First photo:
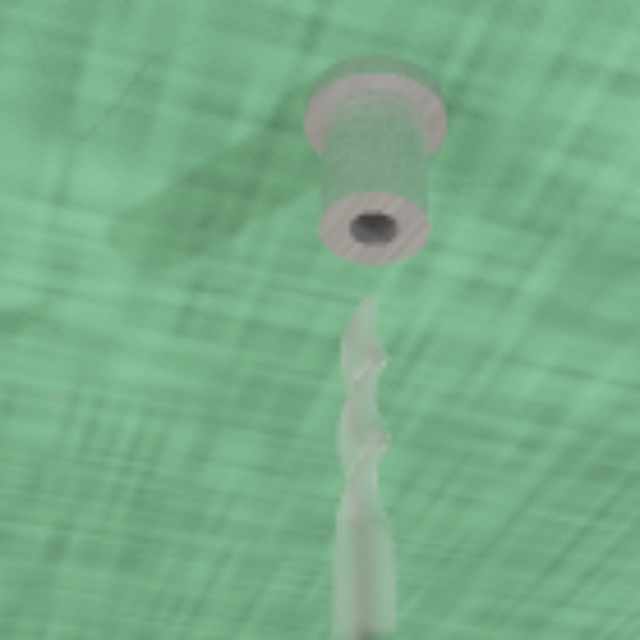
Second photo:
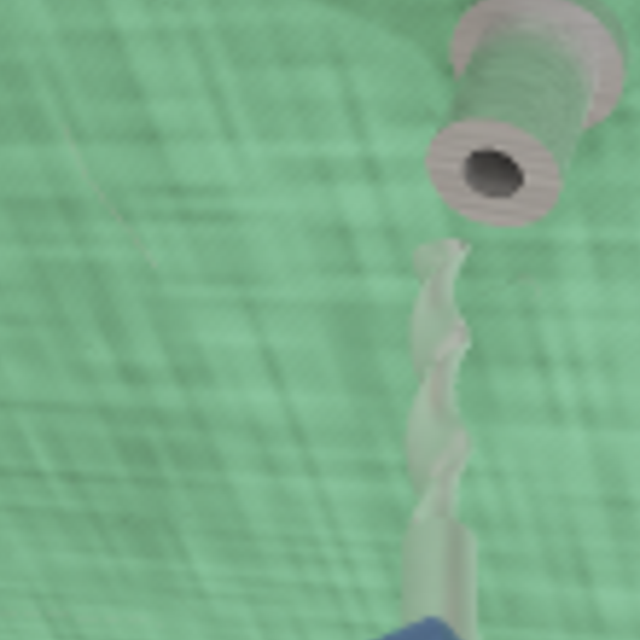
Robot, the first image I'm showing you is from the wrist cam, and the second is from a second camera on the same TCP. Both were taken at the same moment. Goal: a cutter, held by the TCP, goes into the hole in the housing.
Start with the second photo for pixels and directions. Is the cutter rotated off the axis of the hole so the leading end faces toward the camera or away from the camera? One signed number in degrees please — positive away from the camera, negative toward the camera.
13
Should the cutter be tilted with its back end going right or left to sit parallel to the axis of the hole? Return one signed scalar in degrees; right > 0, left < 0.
-13
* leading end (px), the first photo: (364, 314)
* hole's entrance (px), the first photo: (374, 229)
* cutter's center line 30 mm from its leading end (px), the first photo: (364, 552)
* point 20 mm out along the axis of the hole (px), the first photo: (372, 407)
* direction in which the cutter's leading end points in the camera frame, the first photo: [0.00, -0.49, 0.87]
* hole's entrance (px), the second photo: (492, 173)
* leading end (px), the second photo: (441, 250)
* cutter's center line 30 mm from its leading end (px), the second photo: (439, 553)
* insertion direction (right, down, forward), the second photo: [0.27, -0.59, 0.76]
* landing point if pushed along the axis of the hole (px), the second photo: (475, 169)
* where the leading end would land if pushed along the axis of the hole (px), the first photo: (365, 236)
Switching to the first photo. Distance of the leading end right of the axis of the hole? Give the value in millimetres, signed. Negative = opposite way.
-0.8
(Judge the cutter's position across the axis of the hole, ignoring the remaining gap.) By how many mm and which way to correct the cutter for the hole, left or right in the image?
0.8 mm right
